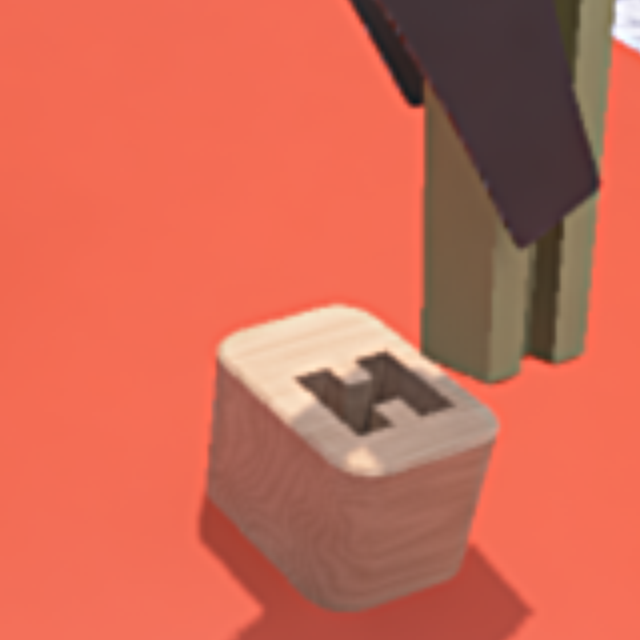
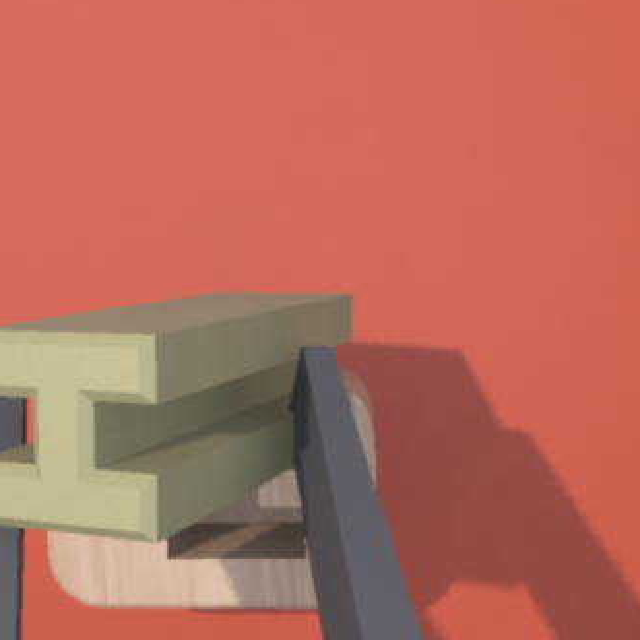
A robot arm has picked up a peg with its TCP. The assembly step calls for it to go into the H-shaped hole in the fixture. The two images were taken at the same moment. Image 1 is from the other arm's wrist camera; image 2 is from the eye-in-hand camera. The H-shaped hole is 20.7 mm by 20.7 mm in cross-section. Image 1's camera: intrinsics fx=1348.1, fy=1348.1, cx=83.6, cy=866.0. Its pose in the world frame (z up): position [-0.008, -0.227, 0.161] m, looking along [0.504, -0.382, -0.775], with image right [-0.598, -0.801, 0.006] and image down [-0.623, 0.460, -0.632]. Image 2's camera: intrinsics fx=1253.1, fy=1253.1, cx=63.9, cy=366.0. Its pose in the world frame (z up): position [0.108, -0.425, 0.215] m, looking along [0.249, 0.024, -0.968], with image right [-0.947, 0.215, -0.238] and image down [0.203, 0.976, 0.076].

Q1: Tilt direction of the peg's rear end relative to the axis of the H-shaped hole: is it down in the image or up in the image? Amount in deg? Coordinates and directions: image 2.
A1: Down, 2°
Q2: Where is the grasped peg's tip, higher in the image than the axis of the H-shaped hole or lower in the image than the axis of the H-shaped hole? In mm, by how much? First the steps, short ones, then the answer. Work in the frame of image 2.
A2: Tip at [286, 361], H-shaped hole at [232, 489]
Gap along the axis ≈ 5.6 mm
Pushed straight in, it lands at [288, 358]
Its miss has a component of 133.1 px up in the image
Scale that way ≈ 6.76 px/mm
Offset = 133.1 / 6.76 = 19.7 mm
=> Higher, 19.7 mm
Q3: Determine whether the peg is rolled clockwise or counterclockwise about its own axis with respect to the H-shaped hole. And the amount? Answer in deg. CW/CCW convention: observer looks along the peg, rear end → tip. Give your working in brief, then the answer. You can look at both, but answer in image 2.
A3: Across its tip, its midline runs from [286, 421] to [286, 300]
Matched to the H-shaped hole, that would run from [289, 421] to [282, 300]
So it's rolled about 3° clockwise
=> Clockwise, 3°
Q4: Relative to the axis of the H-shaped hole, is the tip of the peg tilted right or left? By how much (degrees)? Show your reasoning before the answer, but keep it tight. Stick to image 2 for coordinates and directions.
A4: Tip at [286, 361]
50 mm back along its center line: [133, 410]
If it were straight, that would be at [253, 396]
The difference has a component of 122.5 px left
At about 9.51 px/mm, that's 122.5 / 9.51 = 12.9 mm
Its rear end leans asin(12.9 / 50) = 15° that way, so its tip points right
=> Right, 15°
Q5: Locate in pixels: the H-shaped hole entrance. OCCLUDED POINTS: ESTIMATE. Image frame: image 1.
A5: [373, 391]
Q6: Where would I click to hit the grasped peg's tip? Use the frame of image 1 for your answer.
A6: [500, 361]
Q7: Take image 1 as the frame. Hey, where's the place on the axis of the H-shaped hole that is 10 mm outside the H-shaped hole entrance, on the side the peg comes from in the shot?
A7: [383, 338]
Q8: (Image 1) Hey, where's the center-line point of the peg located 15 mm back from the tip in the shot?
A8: [505, 270]
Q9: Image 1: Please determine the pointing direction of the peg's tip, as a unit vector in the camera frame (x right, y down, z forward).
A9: [0.14, 0.78, 0.61]
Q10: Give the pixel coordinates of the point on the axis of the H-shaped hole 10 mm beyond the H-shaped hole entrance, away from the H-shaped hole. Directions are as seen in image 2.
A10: [224, 502]
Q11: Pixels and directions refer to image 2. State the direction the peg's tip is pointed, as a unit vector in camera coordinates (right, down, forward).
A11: [0.48, -0.11, 0.87]
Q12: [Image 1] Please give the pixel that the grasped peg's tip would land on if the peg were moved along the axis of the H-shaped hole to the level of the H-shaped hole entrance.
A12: [492, 390]
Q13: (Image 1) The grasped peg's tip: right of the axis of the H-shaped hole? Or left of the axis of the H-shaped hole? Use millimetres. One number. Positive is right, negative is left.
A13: 20.2
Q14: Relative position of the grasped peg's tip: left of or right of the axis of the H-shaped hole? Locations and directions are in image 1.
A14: Right
